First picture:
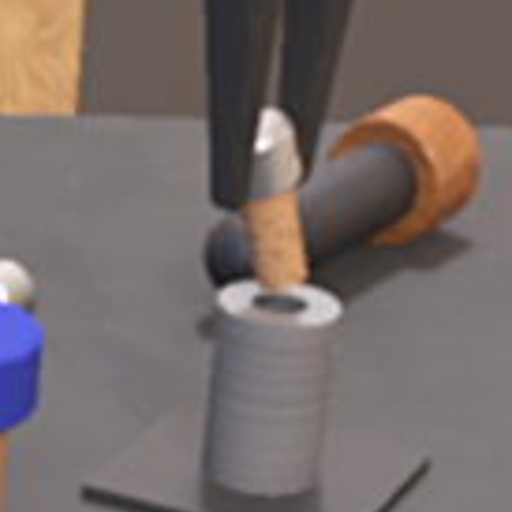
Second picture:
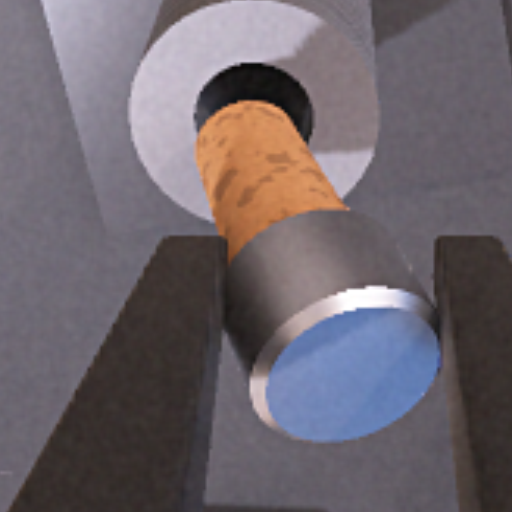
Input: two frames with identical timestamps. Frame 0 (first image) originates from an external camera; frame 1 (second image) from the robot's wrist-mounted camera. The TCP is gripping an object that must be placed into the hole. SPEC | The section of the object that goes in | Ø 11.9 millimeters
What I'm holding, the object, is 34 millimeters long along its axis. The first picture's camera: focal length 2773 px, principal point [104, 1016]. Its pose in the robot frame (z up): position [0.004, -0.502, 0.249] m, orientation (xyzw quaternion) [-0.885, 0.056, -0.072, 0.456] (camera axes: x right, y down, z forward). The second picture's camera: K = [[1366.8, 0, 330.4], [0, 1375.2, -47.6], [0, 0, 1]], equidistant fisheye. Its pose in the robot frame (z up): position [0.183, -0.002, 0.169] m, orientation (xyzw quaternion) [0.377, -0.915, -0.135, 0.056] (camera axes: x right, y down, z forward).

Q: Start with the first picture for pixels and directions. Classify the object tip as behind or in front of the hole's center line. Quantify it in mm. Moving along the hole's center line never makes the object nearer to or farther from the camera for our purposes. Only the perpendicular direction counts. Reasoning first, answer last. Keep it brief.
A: The first picture: tip at [281, 277], hole at [279, 303]
The second picture: tip at [244, 145], hole at [253, 118]
Let g be the gap along the axis, d the offset away from the first picture's camera, and s the offset to the right in the first picture
s ≈ -0.2 mm
In the first picture it looks 5.2 mm out along the axis: 0.94 g + 0.35 d = 5.2
In the second picture it looks -0.5 mm across the axis (right is positive): -0.78 d - 0.62 s = -0.5
Solving: g = 5.2 mm, d = 0.8 mm
Final answer: 0.8 mm behind
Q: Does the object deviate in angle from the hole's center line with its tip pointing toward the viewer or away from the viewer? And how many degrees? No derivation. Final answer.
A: 11 deg away
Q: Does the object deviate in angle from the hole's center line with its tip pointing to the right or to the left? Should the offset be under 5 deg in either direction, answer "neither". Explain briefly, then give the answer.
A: Tip at [281, 277]
20 mm back along its center line: [263, 191]
If it were straight, that would be at [292, 183]
The difference has a component of 28.6 px to the left
At about 4.89 px/mm, that's 28.6 / 4.89 = 5.8 mm
Its rear end leans asin(5.8 / 20) = 17° that way, so its tip points to the right
Final answer: right
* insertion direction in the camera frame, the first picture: [-0.08, 0.82, 0.57]
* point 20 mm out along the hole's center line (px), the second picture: [242, 209]
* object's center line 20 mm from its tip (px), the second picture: [302, 268]
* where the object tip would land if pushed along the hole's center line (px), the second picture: [247, 123]
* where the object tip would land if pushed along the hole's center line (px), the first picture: [279, 301]
